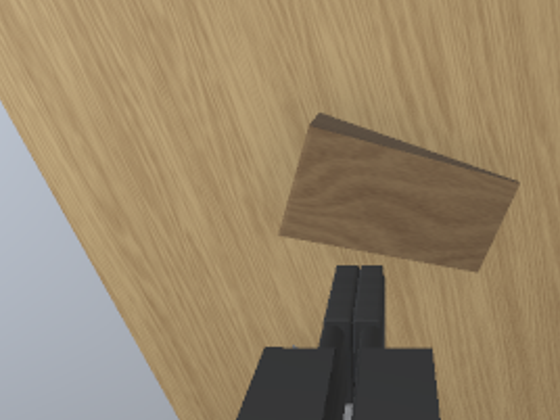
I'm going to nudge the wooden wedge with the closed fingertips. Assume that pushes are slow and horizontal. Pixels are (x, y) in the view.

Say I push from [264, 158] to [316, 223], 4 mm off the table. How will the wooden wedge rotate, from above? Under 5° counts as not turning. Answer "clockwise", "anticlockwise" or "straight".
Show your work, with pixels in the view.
In the view, it goes mostly down.
The center of mass is at [375, 194]. Projected to the push's height, it's at [376, 189].
The push's line passes left of the center of mass.
Pushing down, left of the center of mass, turns it counterclockwise.
Answer: anticlockwise
